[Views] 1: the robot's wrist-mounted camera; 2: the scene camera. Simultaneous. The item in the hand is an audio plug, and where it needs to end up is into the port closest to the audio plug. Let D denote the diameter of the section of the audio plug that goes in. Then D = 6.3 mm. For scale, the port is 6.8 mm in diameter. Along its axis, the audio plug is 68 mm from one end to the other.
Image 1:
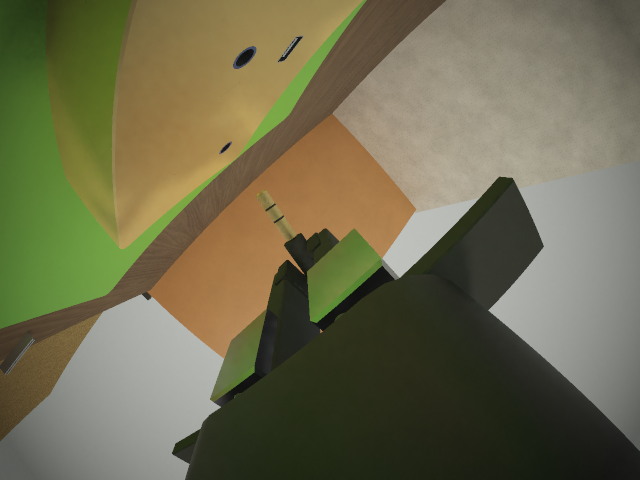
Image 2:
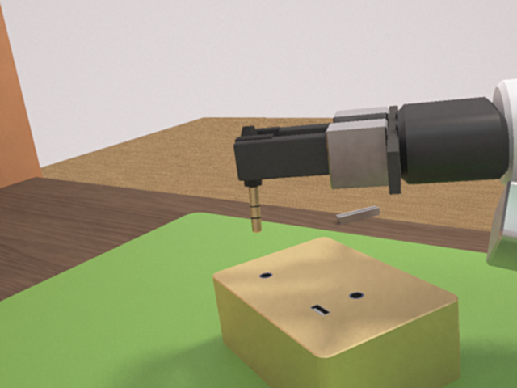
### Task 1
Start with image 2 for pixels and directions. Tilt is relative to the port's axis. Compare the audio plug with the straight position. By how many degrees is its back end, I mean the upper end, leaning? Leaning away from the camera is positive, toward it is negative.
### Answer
+10.2°

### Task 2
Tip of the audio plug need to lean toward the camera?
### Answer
No

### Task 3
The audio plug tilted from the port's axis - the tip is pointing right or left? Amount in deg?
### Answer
3.1° left

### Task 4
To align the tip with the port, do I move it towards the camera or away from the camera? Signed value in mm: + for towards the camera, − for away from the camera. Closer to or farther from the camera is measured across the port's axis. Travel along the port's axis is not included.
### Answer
4.5

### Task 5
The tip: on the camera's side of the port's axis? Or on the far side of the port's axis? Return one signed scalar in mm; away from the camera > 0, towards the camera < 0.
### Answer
4.5

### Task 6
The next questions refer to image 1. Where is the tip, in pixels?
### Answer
[260, 192]

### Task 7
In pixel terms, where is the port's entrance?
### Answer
[225, 147]

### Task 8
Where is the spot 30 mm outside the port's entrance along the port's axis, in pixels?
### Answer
[266, 188]

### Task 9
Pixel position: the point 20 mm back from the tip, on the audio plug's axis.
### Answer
[281, 223]

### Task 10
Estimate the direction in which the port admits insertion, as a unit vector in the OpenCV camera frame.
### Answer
[-0.69, -0.69, -0.22]

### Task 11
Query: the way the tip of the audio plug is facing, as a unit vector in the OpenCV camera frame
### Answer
[-0.54, -0.81, -0.24]

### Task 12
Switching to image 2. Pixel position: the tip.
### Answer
[257, 232]

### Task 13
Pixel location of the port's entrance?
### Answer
[265, 275]

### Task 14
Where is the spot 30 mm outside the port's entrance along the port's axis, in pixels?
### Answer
[260, 232]

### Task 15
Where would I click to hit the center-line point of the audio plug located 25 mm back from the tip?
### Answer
[253, 193]

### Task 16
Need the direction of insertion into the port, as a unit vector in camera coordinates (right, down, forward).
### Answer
[0.13, 0.95, 0.29]

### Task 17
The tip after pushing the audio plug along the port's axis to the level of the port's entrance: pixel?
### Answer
[262, 273]

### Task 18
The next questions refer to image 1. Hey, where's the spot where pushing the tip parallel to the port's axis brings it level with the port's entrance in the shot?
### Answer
[222, 153]
